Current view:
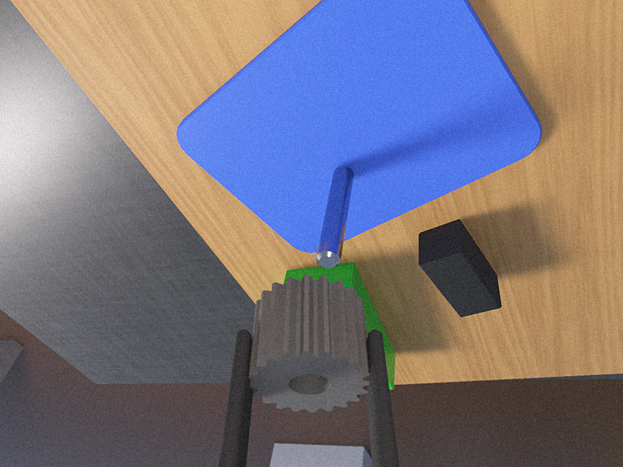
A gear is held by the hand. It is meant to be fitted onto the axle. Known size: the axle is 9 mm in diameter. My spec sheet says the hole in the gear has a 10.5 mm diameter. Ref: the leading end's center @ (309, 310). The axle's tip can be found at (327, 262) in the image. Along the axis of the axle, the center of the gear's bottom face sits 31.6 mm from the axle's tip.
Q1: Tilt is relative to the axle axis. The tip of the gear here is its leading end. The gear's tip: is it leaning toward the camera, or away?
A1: away
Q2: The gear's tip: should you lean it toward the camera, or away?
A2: toward
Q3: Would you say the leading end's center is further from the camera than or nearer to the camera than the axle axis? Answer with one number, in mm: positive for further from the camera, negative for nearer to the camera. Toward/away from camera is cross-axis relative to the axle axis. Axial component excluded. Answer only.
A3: -15.3
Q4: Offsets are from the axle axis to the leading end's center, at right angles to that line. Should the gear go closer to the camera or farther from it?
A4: Farther
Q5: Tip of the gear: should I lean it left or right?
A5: Right.
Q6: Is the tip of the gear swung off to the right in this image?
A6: No.
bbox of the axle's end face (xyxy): [318, 256, 336, 268]
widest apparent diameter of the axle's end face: 18 px
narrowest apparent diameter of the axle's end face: 11 px
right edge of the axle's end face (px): (336, 264)
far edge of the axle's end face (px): (326, 268)
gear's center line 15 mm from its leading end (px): (309, 356)
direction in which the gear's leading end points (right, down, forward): [0.00, -0.69, 0.72]
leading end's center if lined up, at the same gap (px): (313, 339)
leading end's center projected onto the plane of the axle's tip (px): (325, 231)
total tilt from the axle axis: 9°
